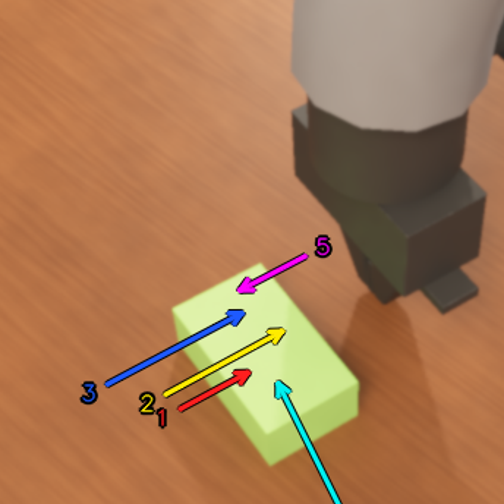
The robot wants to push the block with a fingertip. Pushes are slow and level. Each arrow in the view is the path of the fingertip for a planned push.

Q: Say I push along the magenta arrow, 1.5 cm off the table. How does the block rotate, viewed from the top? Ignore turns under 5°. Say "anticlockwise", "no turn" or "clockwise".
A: anticlockwise

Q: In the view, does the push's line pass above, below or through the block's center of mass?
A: Above it

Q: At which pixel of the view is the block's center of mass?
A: (265, 361)
